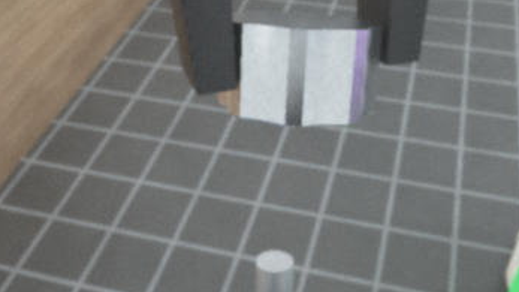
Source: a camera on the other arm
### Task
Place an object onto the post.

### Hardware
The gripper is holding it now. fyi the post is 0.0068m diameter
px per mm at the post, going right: 5.5
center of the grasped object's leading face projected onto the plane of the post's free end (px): (292,243)

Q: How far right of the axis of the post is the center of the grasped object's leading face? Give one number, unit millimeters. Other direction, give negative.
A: 3.4

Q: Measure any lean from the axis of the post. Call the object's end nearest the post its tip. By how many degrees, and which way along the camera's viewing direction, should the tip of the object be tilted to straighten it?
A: 6° away from the camera
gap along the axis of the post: 27.9 mm

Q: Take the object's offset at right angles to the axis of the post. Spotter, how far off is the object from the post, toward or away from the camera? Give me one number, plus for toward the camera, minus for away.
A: -5.9 mm
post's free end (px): (274,261)
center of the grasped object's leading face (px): (296,106)
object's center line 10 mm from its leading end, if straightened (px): (297,50)

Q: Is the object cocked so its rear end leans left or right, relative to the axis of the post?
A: right
